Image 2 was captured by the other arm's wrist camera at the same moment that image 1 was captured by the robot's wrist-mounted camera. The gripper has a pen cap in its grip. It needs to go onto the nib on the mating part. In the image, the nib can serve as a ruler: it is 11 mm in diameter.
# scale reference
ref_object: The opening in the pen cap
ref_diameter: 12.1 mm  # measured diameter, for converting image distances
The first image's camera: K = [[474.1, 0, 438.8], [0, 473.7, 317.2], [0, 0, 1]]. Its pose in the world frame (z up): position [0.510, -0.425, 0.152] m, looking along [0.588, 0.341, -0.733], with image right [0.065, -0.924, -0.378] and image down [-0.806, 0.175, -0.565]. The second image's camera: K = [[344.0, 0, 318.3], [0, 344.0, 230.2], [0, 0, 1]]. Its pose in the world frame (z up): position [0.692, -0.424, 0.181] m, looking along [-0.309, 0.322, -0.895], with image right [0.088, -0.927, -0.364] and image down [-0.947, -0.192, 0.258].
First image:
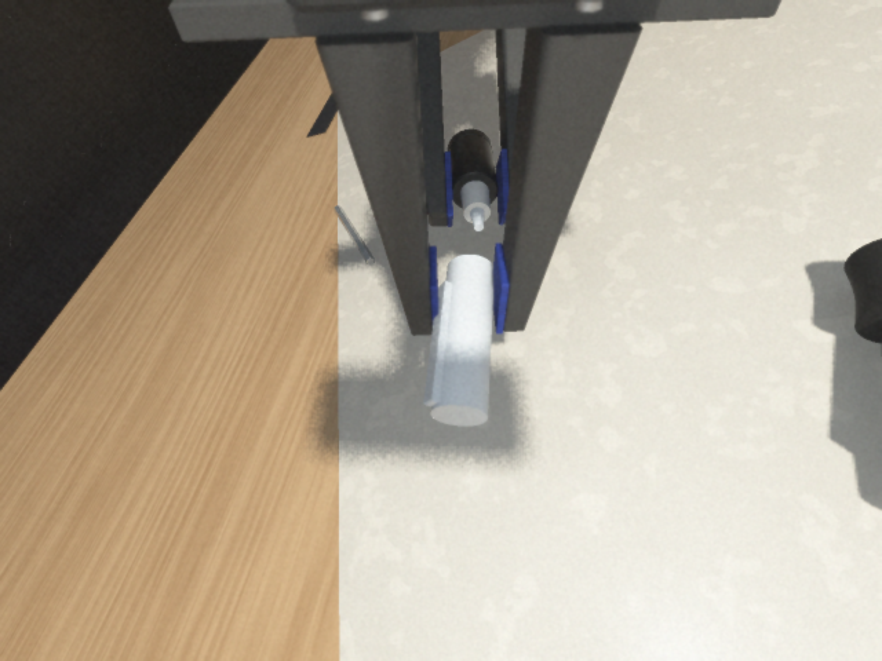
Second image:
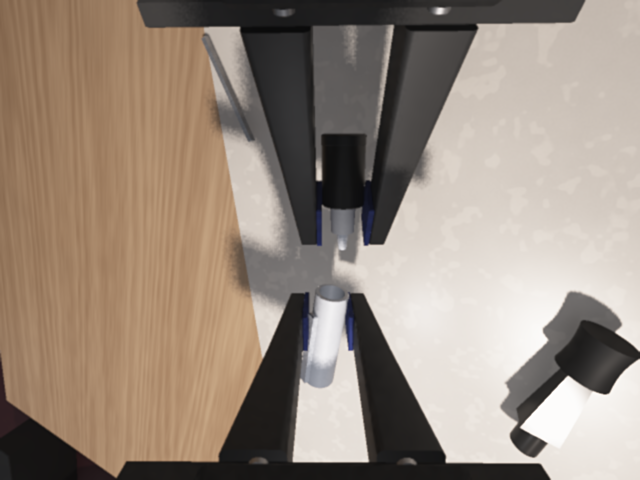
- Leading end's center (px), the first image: [470, 269]
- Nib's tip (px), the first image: [478, 227]
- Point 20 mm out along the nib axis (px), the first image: [483, 268]
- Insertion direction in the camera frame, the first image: [-0.03, -0.79, 0.61]
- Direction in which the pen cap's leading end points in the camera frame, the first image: [0.10, -0.84, 0.53]
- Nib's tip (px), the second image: [342, 248]
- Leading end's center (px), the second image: [332, 292]
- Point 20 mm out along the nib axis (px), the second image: [341, 289]
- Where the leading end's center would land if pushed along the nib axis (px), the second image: [332, 249]
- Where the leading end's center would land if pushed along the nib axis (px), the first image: [466, 226]
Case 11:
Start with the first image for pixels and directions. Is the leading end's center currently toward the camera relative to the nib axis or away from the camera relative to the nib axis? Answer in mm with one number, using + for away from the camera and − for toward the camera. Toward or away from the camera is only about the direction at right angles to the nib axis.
-1.5
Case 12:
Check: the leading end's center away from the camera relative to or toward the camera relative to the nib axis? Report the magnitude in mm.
1.5 mm toward
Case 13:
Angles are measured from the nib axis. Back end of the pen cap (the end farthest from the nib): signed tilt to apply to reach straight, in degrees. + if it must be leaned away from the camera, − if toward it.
-4.3°
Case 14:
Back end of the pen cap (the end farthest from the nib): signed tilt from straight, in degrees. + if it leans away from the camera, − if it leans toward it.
4.3°
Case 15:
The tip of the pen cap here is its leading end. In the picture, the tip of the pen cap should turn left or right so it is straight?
left
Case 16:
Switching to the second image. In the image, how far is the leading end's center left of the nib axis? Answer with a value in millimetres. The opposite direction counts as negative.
4.4
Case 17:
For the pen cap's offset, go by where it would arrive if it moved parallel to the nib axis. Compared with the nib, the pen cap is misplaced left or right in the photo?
Left
